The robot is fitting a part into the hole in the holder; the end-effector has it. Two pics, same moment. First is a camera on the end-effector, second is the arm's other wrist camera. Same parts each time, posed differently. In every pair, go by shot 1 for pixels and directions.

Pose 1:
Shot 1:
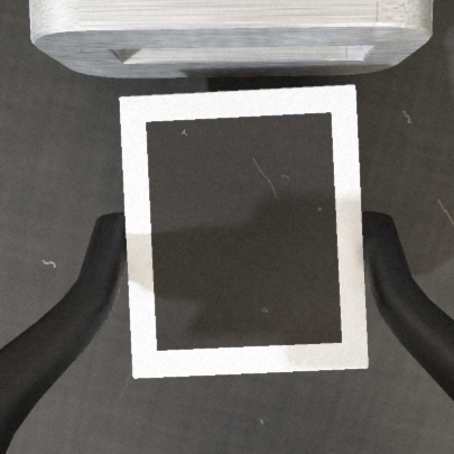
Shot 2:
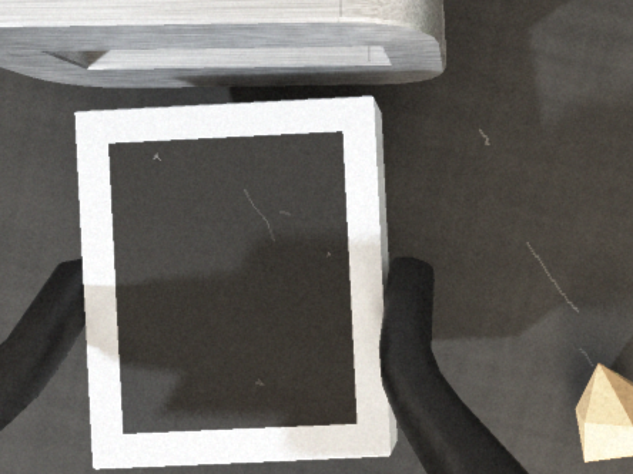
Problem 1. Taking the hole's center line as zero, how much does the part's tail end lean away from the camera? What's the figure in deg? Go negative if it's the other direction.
-6
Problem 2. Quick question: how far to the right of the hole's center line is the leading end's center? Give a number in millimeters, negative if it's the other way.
-1
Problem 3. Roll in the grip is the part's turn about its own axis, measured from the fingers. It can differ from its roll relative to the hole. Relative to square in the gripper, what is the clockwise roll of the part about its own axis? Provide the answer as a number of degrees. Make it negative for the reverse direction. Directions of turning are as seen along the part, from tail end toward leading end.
0
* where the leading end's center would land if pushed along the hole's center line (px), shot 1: (236, 62)
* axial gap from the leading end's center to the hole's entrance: 6 mm

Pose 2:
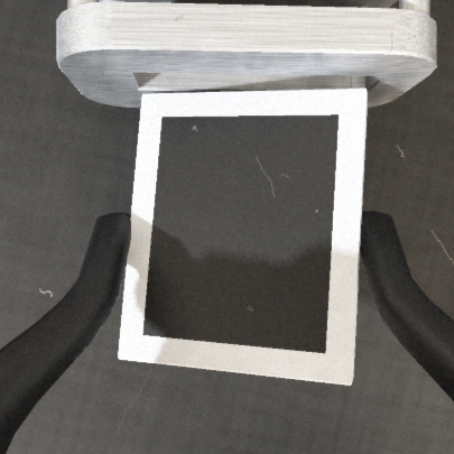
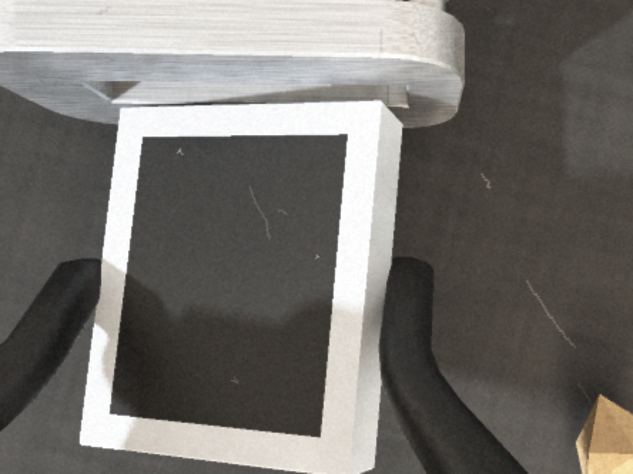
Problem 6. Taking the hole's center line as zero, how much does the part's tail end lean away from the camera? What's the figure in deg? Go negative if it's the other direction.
-6
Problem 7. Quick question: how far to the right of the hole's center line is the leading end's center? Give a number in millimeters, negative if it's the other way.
-1
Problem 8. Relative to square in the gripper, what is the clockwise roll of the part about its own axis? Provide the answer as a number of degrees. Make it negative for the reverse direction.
-13
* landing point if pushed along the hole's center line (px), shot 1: (253, 90)
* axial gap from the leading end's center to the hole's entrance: 2 mm

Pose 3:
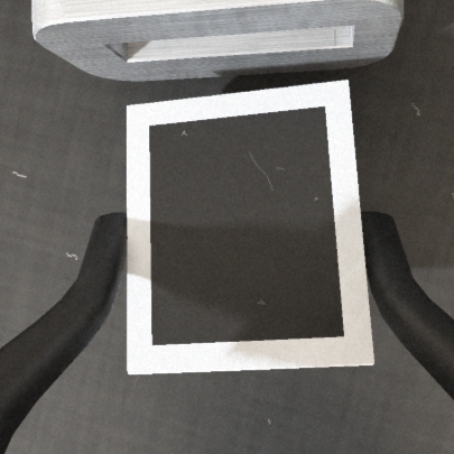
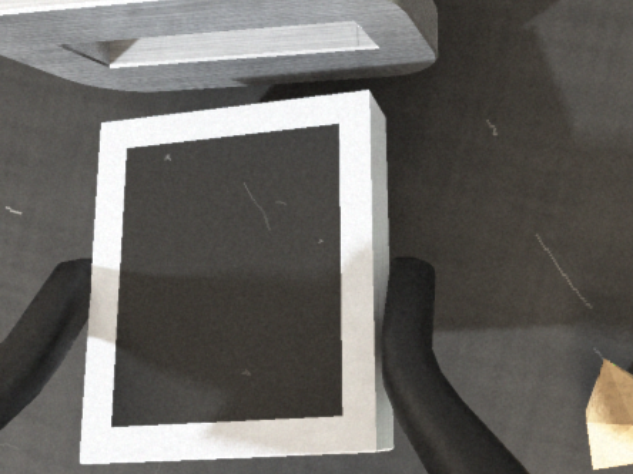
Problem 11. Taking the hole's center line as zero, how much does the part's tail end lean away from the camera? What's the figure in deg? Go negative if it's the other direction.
-13
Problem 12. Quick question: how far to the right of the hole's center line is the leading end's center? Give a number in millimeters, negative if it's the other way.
1
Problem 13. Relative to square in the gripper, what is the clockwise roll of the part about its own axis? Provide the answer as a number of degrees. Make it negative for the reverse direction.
-8
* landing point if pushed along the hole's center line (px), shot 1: (237, 56)
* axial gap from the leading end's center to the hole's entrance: 9 mm
